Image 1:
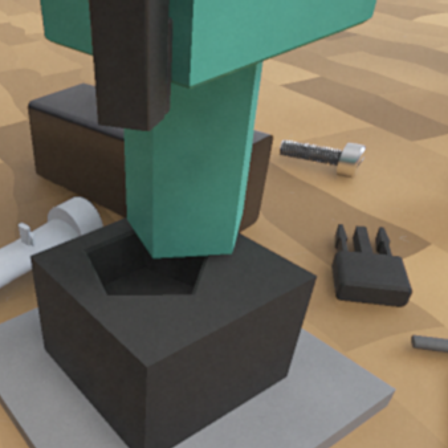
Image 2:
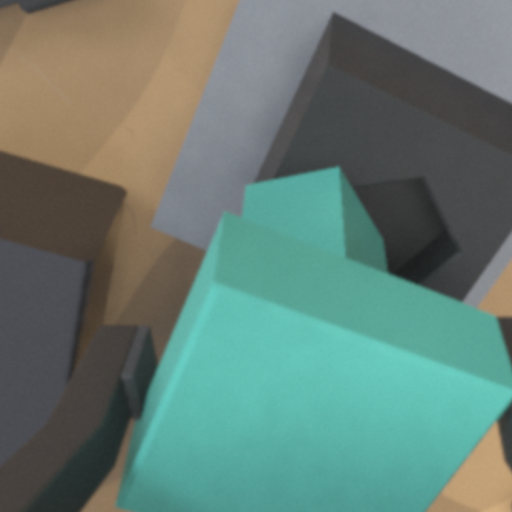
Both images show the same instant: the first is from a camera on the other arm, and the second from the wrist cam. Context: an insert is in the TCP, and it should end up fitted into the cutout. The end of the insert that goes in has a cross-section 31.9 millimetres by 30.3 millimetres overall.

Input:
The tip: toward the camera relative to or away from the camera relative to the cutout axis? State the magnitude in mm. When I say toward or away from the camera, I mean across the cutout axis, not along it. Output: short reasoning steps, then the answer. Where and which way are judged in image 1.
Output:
Image 1: tip at (186, 226), cutout at (147, 260)
Image 2: tip at (306, 232), cutout at (383, 243)
Let g be the gap along the axis, d the offset away from image 1's camera, and s the offset to the right in image 1
s ≈ 9.8 mm
In image 1 it looks 9.4 mm out along the axis: 0.82 g + 0.57 d - 0.03 s = 9.4
In image 2 it looks -16.5 mm across the axis (right is positive): -0.95 d - 0.32 s = -16.5
Solving: g = 2.0 mm, d = 14.1 mm
Answer: 14.1 mm away

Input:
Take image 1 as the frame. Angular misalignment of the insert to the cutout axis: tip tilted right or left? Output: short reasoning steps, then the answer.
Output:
Tip at (186, 226)
50 mm back along its center line: (197, 21)
If it were straight, that would be at (203, 17)
The difference has a component of 6.6 px left
At about 4.94 px/mm, that's 6.6 / 4.94 = 1.3 mm
Its tail end leans asin(1.3 / 50) = 1° that way, so its tip points right
Answer: Right

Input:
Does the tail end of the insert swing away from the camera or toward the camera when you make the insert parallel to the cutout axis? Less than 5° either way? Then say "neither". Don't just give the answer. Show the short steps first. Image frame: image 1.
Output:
If it were straight, the insert would be seen about 59° from end-on
It's seen about 57° from end-on
Its tail end leans 59 - 57 = 2° toward the camera, so its tip points away from the camera
Answer: neither

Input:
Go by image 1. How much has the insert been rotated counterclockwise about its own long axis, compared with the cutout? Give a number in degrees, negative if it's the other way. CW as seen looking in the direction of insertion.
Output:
1
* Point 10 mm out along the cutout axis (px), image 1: (148, 226)
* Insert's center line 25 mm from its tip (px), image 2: (306, 296)
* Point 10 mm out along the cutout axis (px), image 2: (384, 267)
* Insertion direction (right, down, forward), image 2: [0.03, -0.62, 0.78]
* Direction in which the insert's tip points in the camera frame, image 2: [-0.02, -0.62, 0.78]
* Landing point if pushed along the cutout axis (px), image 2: (306, 228)
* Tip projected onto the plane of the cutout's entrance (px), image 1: (185, 232)

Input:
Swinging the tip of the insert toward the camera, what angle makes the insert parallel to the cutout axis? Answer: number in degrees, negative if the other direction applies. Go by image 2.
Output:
0

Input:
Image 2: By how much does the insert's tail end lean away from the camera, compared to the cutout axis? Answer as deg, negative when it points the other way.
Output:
0
